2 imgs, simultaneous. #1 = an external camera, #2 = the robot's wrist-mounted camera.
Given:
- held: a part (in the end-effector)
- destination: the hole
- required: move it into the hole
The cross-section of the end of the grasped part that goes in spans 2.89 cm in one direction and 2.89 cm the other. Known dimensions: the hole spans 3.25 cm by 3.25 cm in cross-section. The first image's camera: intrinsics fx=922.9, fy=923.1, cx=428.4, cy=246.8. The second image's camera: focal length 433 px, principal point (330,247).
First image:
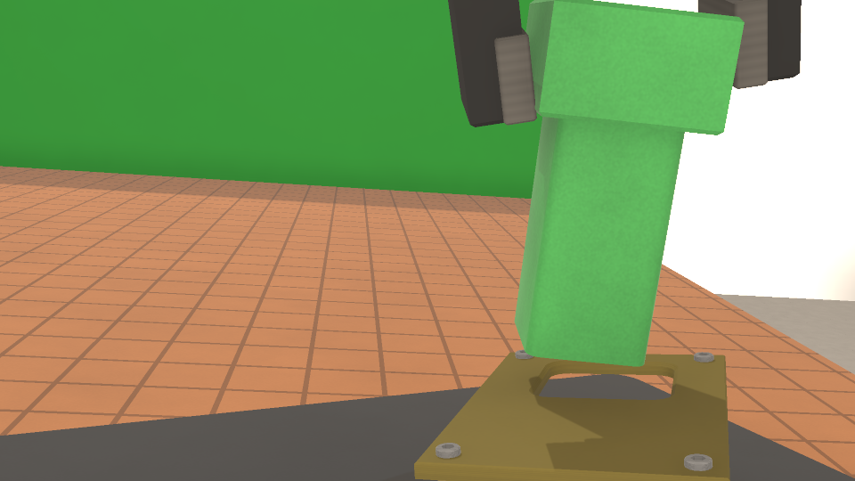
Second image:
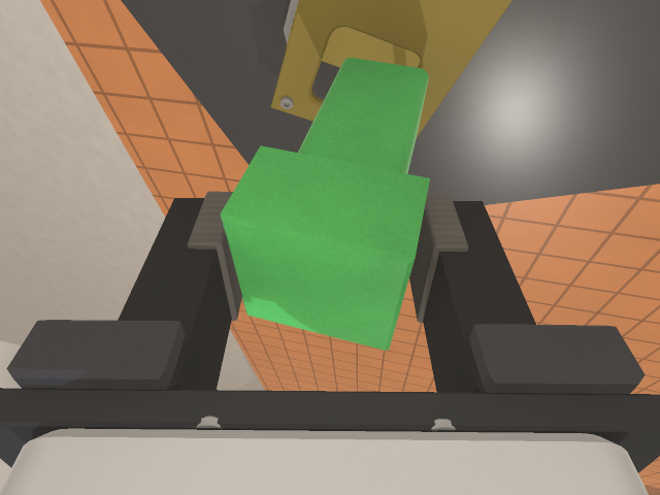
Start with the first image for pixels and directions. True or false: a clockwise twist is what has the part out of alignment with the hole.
False

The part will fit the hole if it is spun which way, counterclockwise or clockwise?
clockwise

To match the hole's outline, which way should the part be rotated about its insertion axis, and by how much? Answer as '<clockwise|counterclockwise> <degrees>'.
clockwise 19

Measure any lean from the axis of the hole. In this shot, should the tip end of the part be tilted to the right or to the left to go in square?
It should be tilted to the right.

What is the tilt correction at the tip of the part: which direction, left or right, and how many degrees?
Right, 11°

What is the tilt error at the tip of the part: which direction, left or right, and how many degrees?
Left, 11°

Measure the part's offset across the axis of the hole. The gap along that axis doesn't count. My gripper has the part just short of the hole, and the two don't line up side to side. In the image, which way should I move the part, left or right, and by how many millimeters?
Right, 7 mm

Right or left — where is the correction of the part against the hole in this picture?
Right

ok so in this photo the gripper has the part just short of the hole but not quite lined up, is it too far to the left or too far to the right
too far to the left

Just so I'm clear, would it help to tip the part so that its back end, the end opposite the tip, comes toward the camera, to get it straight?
No

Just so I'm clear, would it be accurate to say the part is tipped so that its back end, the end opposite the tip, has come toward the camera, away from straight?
Yes

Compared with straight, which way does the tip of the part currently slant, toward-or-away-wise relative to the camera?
Away from the camera
